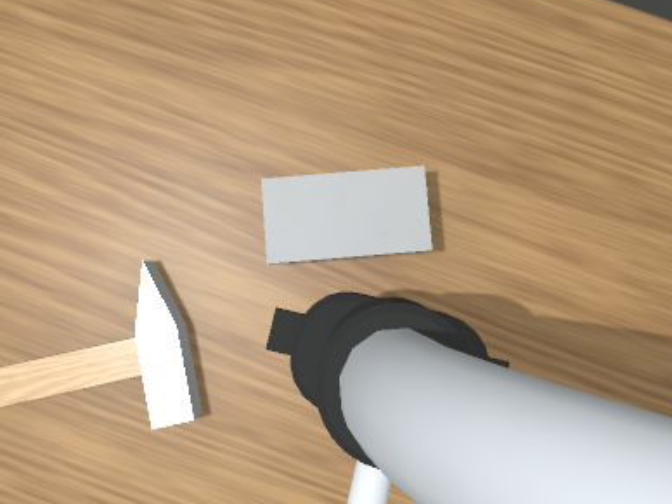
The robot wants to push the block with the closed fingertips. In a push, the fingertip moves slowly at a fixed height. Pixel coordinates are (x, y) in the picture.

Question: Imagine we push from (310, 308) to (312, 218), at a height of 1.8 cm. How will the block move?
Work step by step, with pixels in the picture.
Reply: In the picture, it goes mostly up.
The center of mass is at (346, 216).
The push's line passes left of the center of mass.
Pushing up, left of the center of mass, turns it clockwise.
Answer: It slides, and turns clockwise by about 30° (seen from above).
